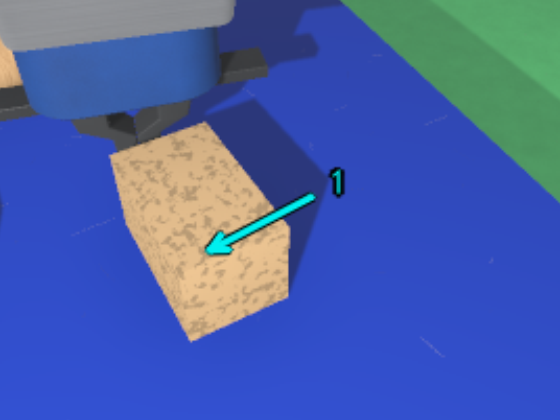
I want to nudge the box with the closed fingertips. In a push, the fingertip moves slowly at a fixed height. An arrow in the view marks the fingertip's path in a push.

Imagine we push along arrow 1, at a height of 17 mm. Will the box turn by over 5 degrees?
Yes

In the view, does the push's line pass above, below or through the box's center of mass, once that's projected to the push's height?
Below it

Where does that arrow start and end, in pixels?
From (311, 196) to (210, 250)
